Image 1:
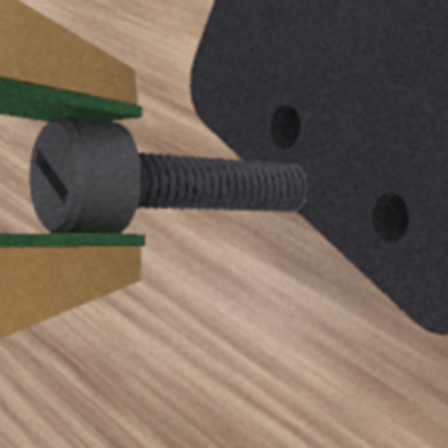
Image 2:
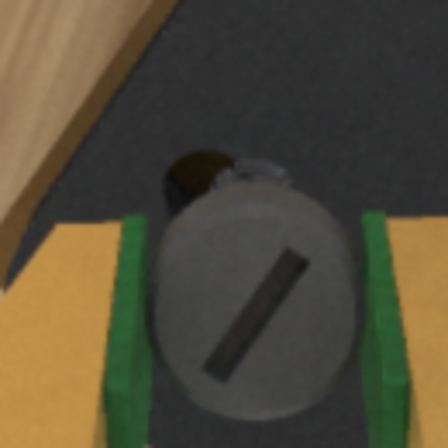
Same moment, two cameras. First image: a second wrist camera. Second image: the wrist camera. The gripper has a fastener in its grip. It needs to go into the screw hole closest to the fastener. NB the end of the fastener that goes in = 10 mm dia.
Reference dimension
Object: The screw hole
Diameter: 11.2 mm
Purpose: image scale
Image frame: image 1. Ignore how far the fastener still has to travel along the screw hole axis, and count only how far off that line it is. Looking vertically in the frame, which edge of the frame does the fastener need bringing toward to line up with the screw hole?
The bottom edge
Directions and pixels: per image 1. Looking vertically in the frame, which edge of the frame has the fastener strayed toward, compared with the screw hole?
The top edge
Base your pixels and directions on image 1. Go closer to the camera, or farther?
Closer.
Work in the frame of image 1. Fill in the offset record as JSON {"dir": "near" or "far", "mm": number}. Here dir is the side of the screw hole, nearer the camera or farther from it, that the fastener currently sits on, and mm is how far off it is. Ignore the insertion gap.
{"dir": "far", "mm": 6}
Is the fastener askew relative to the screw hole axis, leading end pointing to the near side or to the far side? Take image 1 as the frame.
near side
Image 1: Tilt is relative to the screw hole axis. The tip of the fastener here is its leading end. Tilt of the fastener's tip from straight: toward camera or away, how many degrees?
Toward, 4°
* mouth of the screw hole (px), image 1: (390, 217)
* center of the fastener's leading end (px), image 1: (294, 188)
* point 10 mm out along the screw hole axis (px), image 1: (357, 216)
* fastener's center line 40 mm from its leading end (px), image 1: (87, 177)
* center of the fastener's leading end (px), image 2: (253, 199)
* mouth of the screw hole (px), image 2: (205, 192)
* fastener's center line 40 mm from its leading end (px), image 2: (255, 298)
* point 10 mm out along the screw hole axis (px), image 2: (203, 216)
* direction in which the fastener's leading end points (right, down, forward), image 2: [0.00, -0.12, 0.99]
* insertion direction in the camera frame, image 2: [0.00, -0.18, 0.98]
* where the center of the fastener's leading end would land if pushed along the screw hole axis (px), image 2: (253, 149)
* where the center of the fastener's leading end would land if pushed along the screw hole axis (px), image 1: (371, 192)
